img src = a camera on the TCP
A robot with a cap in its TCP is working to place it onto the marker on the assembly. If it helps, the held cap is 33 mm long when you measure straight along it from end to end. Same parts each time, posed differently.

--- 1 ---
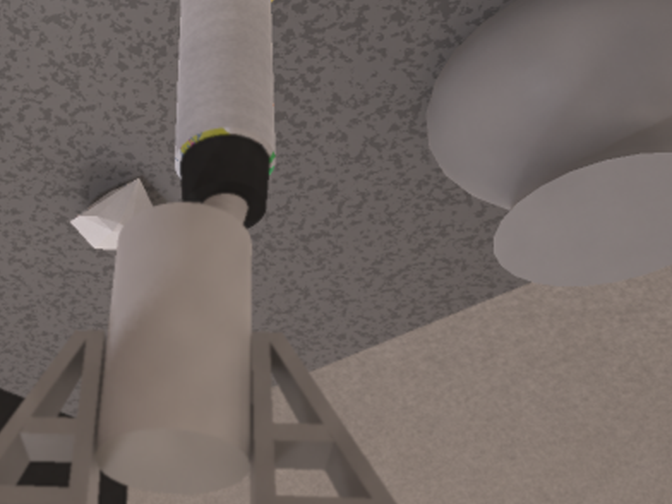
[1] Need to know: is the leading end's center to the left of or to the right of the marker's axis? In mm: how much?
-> left, 5.7 mm

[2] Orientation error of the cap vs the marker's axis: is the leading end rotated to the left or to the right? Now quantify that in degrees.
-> right, 1°

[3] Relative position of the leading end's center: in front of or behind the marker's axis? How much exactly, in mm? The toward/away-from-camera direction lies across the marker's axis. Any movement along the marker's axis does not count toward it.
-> in front, 9.2 mm

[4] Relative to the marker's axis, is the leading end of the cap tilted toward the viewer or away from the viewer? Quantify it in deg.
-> away, 3°

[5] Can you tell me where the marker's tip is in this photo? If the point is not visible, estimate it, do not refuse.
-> (224, 238)

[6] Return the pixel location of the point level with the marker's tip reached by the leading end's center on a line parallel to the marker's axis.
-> (185, 199)

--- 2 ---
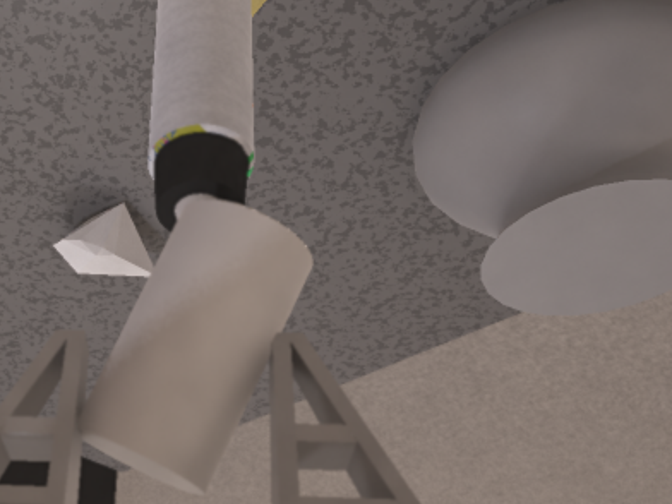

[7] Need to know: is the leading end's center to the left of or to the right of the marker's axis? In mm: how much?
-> right, 6.4 mm

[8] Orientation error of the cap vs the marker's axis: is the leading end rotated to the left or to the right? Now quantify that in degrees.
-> right, 24°

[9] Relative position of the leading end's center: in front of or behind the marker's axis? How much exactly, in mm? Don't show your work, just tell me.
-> in front, 6.0 mm

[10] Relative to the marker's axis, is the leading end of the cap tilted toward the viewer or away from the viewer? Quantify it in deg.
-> toward, 15°

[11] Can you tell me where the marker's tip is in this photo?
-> (198, 241)

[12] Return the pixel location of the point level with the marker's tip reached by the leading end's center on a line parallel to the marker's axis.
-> (246, 212)

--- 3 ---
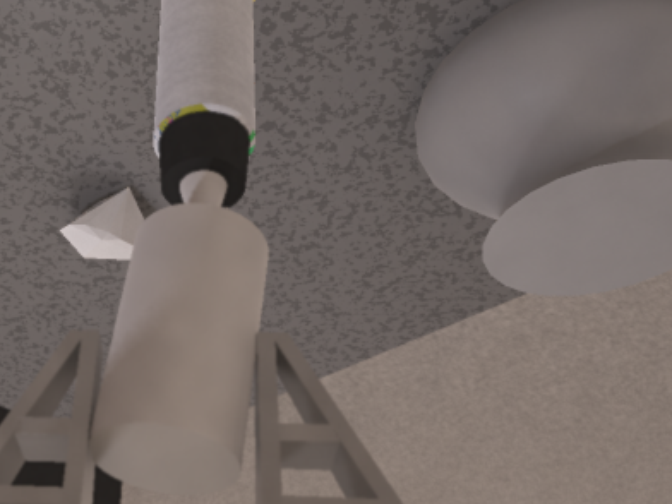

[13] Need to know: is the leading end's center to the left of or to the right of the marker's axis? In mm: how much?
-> left, 0.1 mm

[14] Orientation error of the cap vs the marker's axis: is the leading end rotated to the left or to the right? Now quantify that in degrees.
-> right, 7°

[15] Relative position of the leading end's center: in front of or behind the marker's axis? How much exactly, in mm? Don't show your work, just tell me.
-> in front, 4.5 mm

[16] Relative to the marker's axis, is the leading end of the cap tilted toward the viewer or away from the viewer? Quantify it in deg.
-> away, 3°

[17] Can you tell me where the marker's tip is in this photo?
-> (202, 216)

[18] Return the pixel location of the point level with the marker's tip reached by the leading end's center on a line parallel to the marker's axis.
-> (202, 195)

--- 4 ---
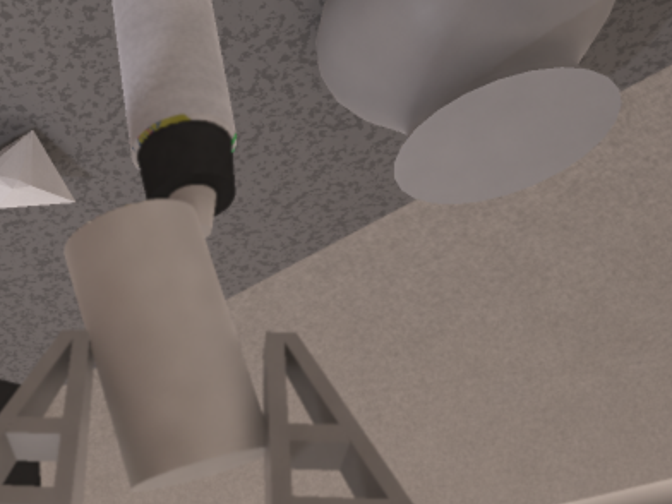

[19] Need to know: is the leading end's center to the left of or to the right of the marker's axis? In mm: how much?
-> left, 9.1 mm

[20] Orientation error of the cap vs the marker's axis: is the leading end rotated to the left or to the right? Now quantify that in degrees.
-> left, 9°

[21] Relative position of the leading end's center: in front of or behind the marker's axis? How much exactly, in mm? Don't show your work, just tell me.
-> in front, 7.9 mm

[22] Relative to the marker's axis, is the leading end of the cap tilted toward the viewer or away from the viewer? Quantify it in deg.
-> toward, 9°

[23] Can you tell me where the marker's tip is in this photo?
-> (196, 232)

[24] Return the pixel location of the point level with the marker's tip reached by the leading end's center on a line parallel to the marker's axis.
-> (127, 211)

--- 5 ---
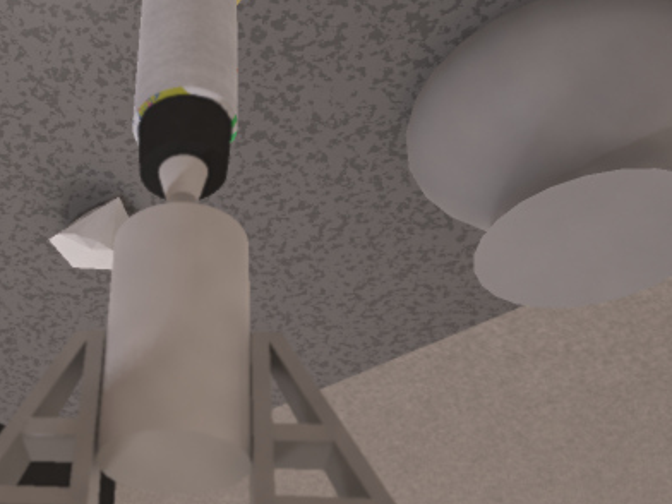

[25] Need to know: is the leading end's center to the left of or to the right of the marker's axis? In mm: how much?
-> 0.0 mm

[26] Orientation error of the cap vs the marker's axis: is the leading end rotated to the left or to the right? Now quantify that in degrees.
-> 0°

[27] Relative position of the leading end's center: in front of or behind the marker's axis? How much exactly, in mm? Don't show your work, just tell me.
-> 0.0 mm

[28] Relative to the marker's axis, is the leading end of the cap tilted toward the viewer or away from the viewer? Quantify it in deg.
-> 0°

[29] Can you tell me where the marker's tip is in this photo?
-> (182, 202)

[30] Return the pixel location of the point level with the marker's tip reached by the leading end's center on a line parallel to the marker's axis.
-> (182, 202)

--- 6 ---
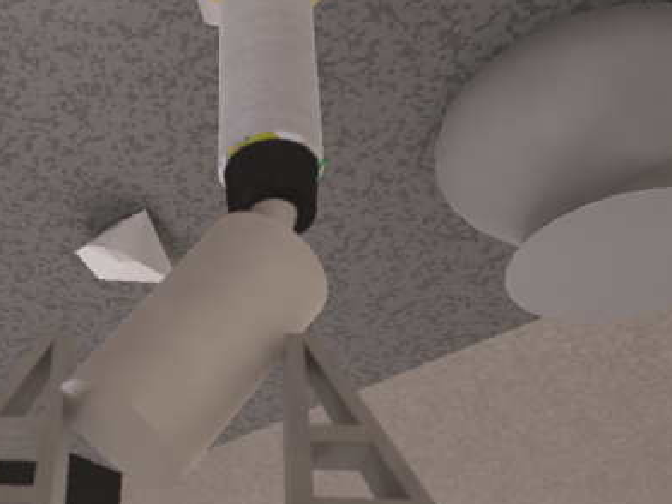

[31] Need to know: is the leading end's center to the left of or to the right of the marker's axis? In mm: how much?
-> left, 0.8 mm

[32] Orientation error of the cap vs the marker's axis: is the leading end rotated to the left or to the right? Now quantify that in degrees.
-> right, 33°

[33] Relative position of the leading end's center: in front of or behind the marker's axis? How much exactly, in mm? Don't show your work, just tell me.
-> in front, 4.9 mm

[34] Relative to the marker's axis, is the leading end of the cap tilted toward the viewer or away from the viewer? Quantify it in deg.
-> away, 8°

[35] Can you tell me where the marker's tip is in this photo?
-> (273, 245)

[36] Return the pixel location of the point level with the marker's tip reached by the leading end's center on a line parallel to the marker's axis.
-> (266, 223)

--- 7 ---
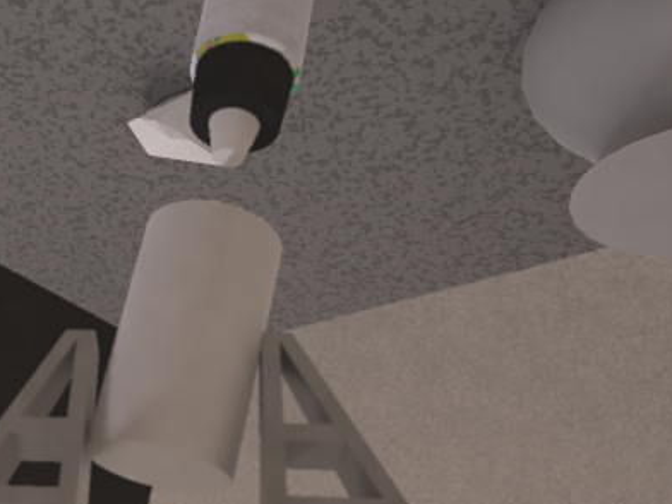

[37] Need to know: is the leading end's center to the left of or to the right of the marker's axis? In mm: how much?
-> right, 0.3 mm

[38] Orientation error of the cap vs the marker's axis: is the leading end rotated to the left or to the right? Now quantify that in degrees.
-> right, 2°

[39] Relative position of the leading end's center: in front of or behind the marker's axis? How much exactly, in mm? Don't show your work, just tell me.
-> behind, 1.7 mm

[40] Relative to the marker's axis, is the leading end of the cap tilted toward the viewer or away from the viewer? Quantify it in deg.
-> 0°

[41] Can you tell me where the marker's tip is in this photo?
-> (227, 158)

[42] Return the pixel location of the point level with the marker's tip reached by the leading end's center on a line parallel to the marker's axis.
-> (228, 165)
